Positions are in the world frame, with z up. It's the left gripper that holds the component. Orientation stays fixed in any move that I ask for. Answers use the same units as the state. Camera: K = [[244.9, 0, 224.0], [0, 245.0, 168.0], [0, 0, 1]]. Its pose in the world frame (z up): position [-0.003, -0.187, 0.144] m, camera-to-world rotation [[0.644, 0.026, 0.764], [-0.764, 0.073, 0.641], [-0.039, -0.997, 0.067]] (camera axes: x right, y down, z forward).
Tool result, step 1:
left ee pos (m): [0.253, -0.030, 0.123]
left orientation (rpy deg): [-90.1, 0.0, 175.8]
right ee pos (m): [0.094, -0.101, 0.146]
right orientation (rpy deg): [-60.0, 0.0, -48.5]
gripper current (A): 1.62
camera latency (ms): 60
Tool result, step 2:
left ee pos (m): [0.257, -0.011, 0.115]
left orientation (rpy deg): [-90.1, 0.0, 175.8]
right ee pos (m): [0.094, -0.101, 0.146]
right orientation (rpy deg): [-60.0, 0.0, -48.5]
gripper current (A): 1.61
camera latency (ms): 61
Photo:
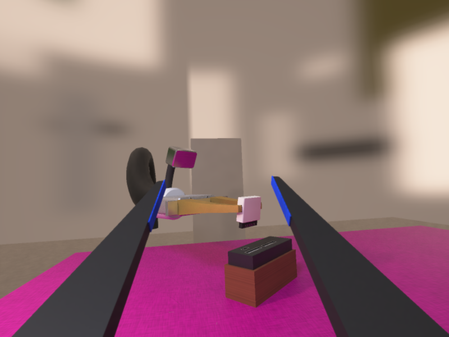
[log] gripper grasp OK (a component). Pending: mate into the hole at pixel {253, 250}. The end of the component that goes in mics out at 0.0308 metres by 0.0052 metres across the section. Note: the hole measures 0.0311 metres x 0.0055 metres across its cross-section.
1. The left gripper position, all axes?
[0.257, -0.011, 0.115]
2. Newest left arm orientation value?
[-90.1, 0.0, 175.8]
